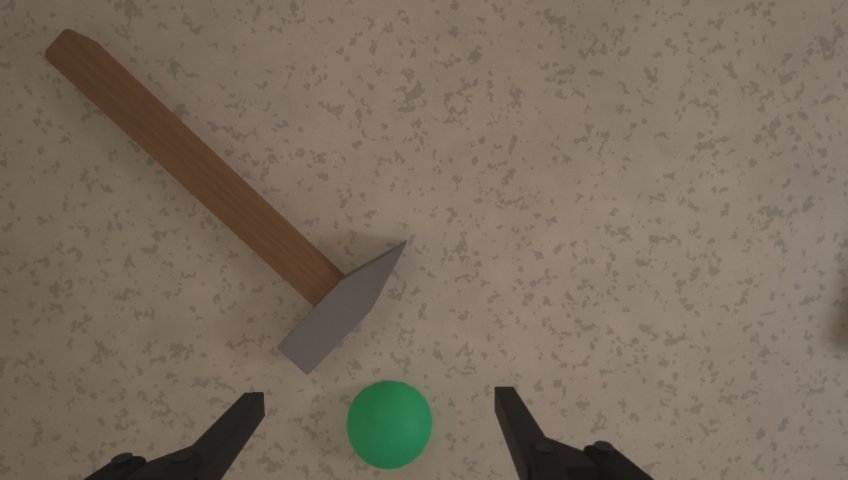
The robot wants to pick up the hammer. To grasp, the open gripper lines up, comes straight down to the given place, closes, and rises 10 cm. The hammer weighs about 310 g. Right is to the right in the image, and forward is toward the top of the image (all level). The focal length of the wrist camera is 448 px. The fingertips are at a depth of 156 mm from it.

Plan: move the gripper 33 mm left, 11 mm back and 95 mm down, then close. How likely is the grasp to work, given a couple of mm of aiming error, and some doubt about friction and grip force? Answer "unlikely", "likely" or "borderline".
borderline

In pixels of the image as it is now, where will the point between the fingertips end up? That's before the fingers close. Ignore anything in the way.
(335, 343)
